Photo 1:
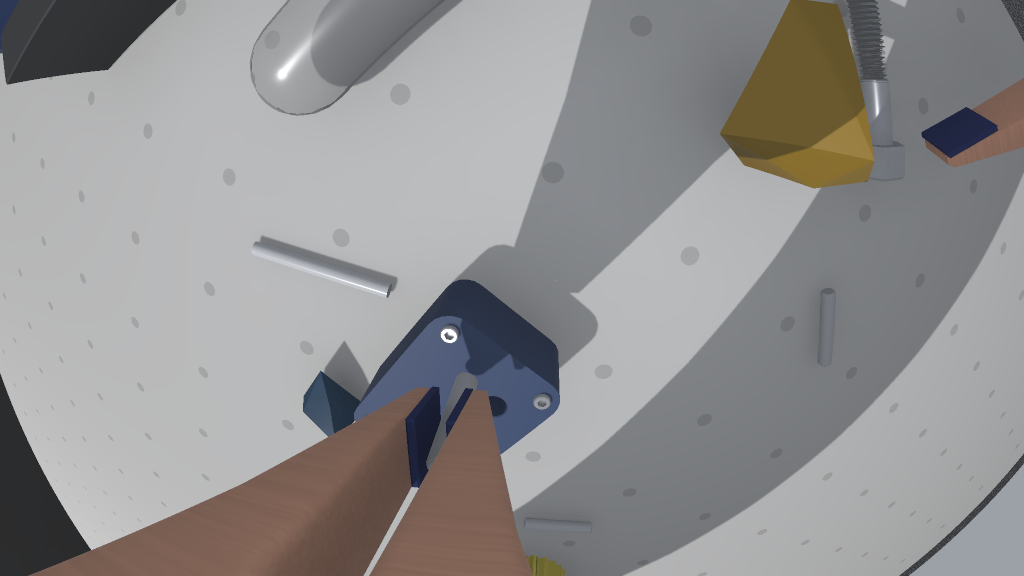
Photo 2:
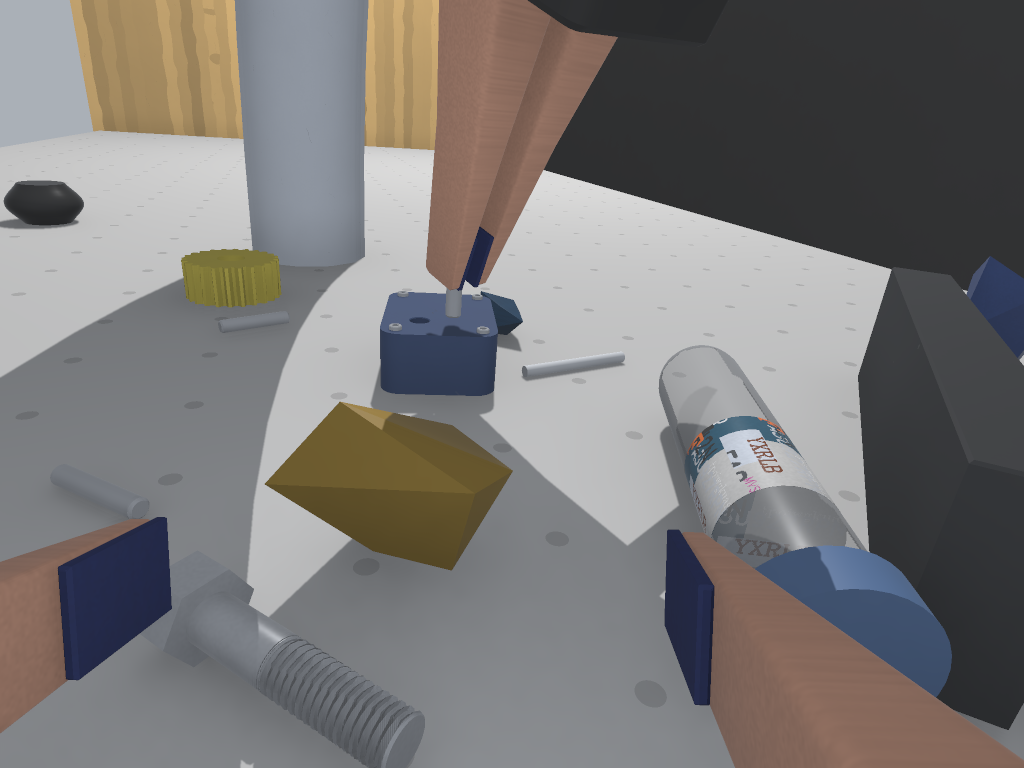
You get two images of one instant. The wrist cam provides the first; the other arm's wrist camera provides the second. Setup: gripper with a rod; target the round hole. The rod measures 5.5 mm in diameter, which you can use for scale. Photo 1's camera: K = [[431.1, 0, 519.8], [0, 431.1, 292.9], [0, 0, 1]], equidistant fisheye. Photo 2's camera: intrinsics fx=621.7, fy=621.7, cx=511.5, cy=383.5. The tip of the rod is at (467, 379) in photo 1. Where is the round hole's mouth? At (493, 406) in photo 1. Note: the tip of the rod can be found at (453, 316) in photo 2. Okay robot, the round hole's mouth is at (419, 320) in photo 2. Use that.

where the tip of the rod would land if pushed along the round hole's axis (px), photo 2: (452, 325)
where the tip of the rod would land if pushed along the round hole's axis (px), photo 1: (469, 371)
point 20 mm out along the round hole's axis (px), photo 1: (484, 460)
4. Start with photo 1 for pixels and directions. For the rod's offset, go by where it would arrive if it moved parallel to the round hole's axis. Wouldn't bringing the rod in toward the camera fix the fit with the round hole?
No
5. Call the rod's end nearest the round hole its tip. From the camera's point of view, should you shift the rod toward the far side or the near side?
The far side
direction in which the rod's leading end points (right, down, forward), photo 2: [-0.07, 0.94, 0.33]
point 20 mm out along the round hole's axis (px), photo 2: (420, 265)
